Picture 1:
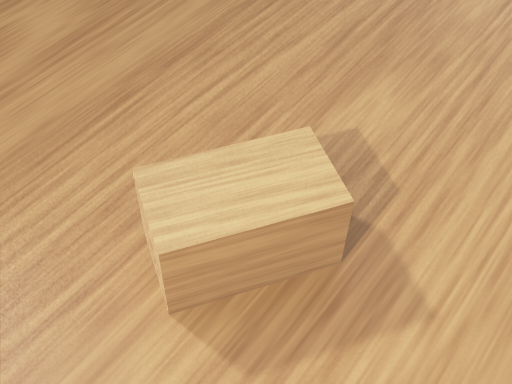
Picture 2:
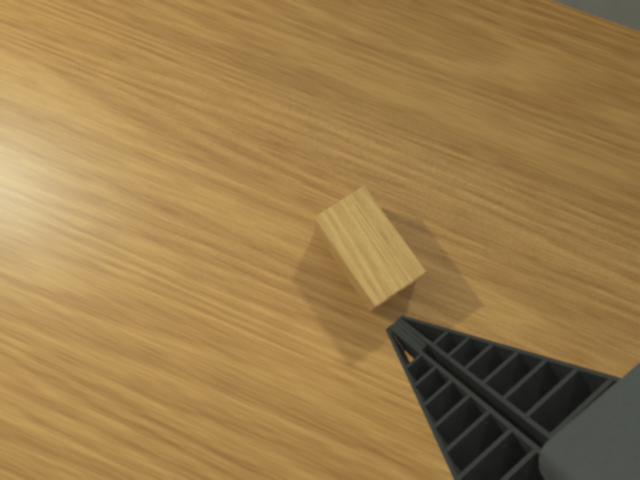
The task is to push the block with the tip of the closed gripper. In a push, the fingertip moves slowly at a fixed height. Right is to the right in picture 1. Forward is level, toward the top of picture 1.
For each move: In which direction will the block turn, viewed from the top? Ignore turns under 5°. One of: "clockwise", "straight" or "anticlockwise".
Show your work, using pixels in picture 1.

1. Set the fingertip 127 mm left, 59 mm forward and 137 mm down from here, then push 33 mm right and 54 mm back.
Center of mass: (240, 218)
Path: (102, 133) to (165, 231)
Looking along the push, its line passes 28 mm right of the center of mass.
Pushing on the right turns it counterclockwise.
Answer: anticlockwise
